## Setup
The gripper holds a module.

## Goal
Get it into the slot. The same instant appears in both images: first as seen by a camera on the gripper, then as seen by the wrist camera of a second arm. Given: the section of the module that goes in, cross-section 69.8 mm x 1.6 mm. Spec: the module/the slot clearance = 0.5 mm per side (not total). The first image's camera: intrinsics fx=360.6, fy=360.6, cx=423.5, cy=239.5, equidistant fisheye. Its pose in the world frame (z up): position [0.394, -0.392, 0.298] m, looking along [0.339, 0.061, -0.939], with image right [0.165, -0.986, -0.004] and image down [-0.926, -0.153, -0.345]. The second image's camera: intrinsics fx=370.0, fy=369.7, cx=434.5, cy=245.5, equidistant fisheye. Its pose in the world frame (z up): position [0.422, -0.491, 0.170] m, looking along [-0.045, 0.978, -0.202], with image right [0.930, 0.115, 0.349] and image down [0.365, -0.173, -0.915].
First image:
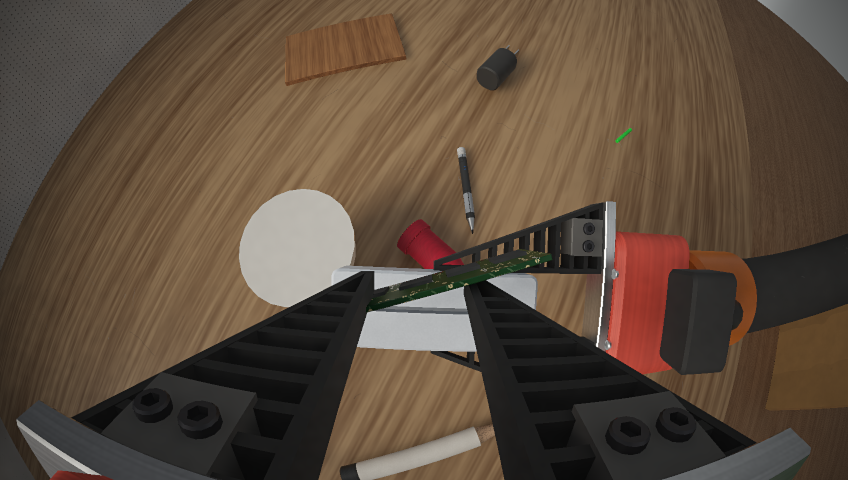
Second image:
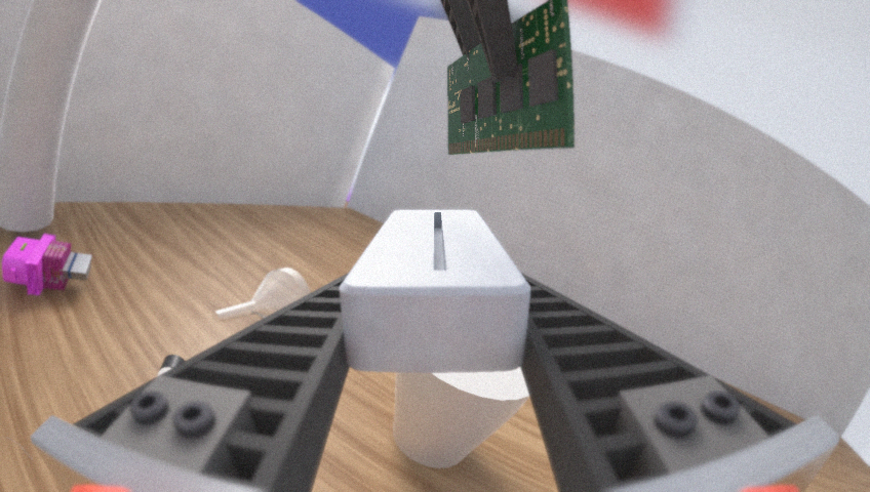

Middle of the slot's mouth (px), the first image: (429, 310)
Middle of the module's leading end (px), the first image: (422, 279)
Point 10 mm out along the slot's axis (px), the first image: (430, 315)
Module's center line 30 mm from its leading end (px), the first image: (419, 293)
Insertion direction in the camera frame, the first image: [-0.01, -0.01, 1.00]
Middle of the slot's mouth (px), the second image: (438, 231)
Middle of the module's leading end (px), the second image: (493, 151)
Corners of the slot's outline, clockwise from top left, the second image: (434, 212), (441, 212), (447, 269), (433, 269)
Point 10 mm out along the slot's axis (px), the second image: (438, 195)
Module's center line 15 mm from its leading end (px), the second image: (492, 99)
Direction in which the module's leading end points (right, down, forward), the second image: [0.01, 0.98, 0.21]
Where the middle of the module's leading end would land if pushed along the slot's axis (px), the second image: (491, 229)
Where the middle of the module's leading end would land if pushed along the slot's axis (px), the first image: (422, 272)
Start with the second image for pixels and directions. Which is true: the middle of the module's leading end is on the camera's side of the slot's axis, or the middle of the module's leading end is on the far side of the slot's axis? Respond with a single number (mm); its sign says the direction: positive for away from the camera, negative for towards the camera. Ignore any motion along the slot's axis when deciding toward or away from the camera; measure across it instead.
5
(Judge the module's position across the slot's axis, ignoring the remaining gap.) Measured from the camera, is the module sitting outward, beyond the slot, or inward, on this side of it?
Outward
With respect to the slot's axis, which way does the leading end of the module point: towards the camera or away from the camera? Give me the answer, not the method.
Towards
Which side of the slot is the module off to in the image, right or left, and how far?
Right, 15 mm
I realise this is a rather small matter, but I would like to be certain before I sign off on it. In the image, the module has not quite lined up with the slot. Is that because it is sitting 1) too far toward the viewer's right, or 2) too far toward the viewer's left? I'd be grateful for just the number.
1
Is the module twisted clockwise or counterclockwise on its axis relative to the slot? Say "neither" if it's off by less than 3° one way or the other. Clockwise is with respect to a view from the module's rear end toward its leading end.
Counterclockwise
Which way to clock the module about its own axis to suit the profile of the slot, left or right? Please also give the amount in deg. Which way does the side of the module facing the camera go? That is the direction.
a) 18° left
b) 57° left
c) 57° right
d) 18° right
a
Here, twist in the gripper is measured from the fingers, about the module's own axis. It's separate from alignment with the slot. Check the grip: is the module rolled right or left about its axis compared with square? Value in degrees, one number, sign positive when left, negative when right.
-18
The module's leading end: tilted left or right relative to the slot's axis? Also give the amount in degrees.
Right, 1°
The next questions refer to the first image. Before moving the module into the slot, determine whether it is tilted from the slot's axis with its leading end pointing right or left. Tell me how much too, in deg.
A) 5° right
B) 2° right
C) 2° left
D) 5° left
B
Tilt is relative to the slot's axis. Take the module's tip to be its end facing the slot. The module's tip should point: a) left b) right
a
